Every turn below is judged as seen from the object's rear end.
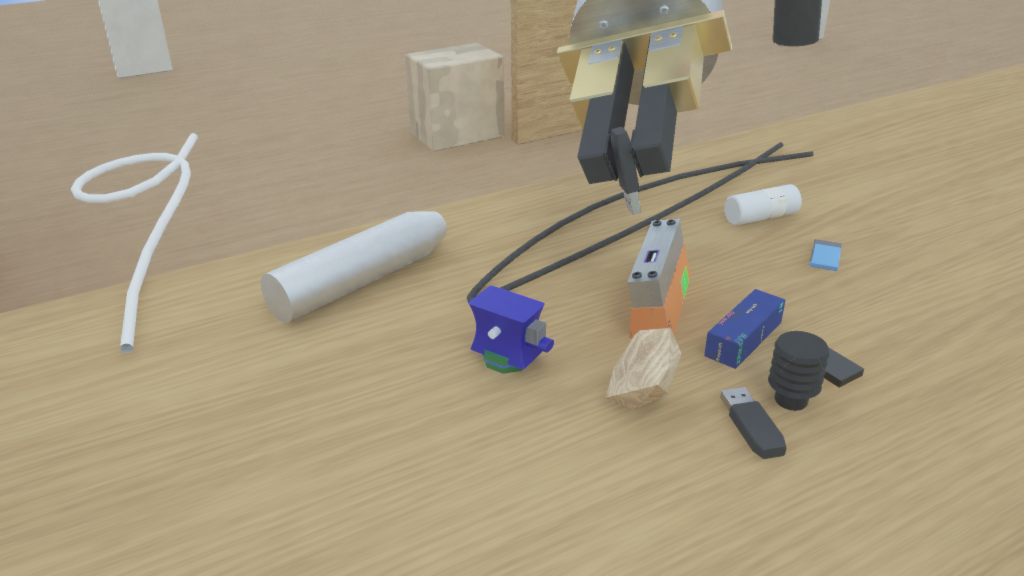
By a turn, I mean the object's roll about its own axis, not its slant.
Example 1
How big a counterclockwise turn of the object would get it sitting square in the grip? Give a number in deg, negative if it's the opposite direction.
-28
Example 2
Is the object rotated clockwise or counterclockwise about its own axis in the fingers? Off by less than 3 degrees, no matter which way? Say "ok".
counterclockwise
